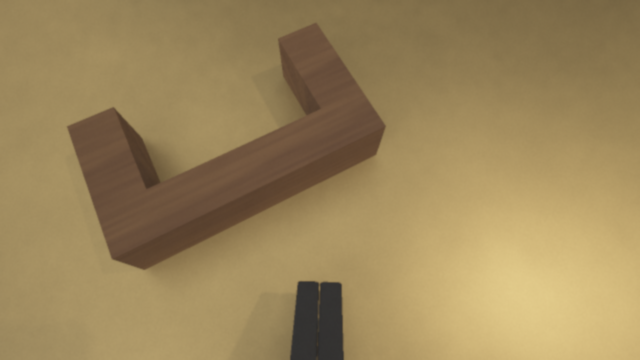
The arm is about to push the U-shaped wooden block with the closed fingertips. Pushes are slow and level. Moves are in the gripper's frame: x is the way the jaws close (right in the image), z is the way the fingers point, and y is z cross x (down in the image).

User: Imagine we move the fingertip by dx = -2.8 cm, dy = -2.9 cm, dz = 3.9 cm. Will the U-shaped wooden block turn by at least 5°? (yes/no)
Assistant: no

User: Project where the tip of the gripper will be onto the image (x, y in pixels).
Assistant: (246, 163)

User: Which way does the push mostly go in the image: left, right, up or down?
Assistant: up

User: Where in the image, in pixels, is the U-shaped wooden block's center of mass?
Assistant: (240, 156)
